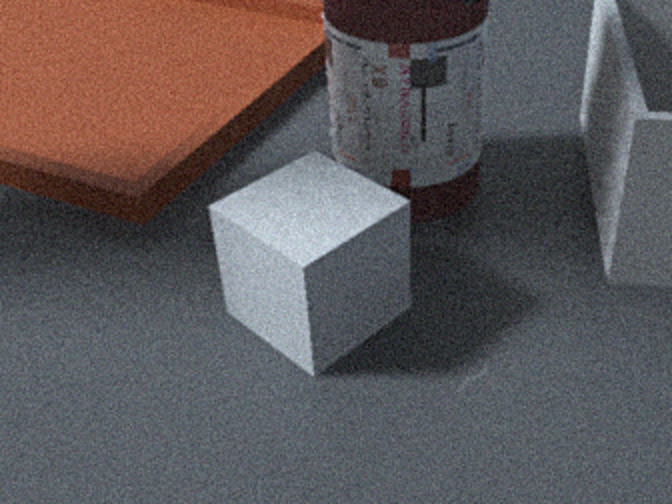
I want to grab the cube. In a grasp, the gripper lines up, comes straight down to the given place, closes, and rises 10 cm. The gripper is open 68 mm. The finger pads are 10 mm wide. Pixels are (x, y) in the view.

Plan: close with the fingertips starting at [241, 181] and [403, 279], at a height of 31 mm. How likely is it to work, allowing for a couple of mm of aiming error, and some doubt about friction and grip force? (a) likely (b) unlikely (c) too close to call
a
